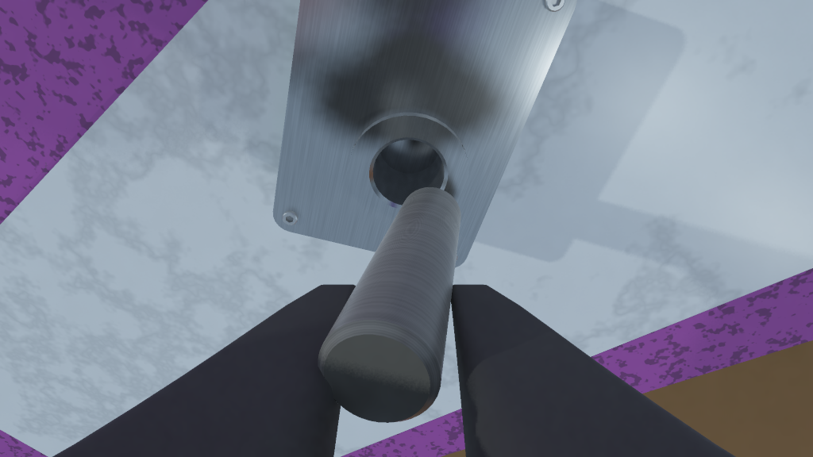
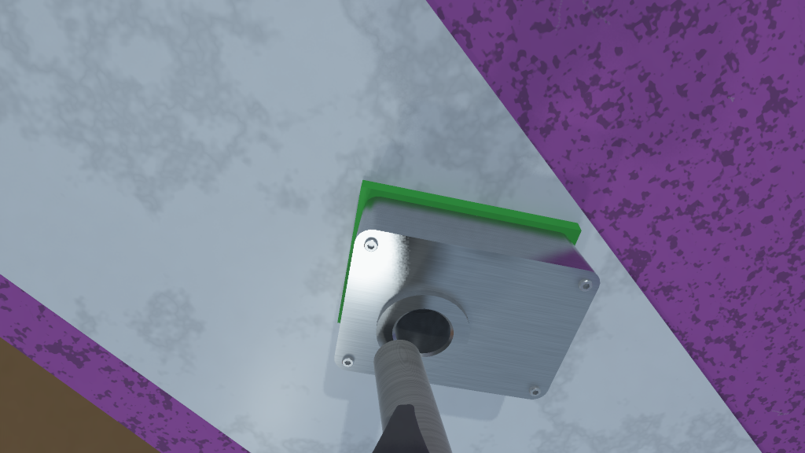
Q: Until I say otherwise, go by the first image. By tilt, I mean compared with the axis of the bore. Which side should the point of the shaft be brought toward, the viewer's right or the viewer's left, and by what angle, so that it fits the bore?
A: The viewer's left, 8°

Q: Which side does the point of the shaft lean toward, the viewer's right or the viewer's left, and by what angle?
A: The viewer's right, 8°

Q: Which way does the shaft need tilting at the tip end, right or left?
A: Left

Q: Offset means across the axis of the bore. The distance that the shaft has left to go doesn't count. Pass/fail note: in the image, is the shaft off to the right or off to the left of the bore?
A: Off to the right

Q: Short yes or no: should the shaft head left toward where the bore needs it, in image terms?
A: Yes

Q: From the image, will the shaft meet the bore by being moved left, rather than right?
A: Yes

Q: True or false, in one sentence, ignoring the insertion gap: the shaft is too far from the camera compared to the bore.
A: True, it is too far from the camera.

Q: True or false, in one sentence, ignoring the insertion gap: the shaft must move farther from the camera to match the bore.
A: False, it must not move farther from the camera.

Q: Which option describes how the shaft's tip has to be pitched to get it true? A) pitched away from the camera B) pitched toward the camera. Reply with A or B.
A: B

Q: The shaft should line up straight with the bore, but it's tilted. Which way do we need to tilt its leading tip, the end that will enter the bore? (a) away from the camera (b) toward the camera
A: b

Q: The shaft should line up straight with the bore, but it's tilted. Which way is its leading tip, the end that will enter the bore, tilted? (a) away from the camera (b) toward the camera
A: a
